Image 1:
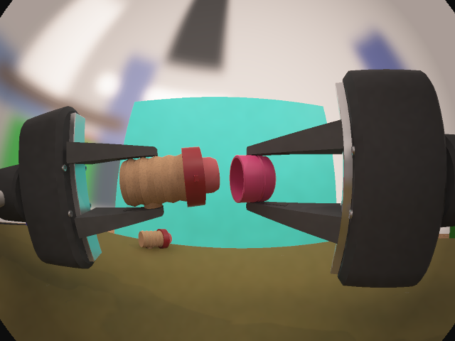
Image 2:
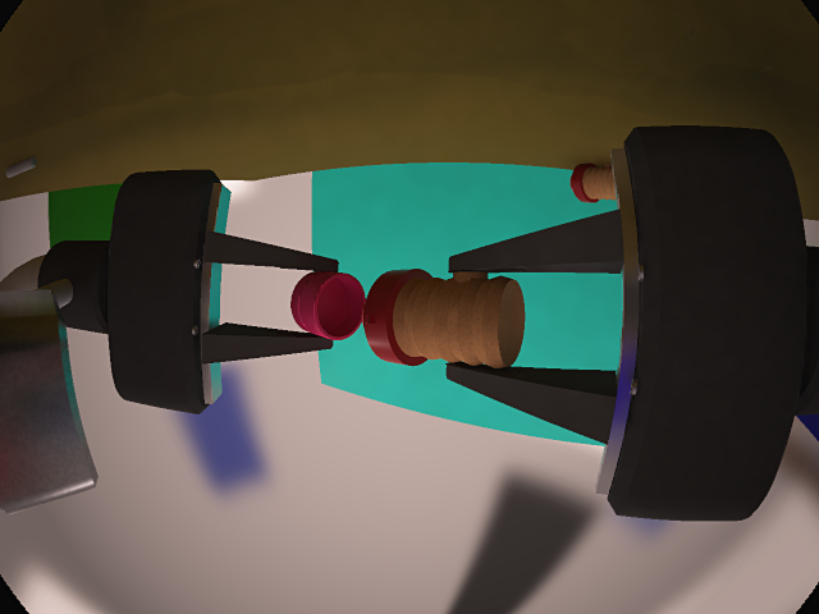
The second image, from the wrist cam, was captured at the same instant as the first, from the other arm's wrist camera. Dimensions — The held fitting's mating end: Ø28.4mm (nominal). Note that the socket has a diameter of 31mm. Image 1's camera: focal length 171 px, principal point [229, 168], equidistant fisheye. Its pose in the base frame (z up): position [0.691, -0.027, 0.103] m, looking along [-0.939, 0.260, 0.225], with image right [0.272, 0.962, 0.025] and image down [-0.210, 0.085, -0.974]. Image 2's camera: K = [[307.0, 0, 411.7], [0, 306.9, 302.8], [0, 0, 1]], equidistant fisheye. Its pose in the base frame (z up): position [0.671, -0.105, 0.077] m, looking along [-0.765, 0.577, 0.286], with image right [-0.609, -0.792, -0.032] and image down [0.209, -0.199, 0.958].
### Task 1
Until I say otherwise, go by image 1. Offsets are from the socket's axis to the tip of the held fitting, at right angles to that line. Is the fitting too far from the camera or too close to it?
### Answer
Too far from the camera, by 16 mm.
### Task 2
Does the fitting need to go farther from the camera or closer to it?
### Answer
Closer to the camera, by 16 mm.
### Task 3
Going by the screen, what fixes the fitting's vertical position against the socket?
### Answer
Bring it lower
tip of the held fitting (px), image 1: [216, 174]
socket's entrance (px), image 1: [235, 179]
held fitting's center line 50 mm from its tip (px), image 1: [152, 180]
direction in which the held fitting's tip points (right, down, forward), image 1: [0.96, -0.09, 0.28]
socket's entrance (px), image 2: [342, 307]
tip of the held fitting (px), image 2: [378, 315]
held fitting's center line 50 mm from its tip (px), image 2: [465, 320]
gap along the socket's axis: 11 mm
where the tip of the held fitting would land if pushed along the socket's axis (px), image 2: [363, 312]
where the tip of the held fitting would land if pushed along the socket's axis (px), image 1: [229, 174]
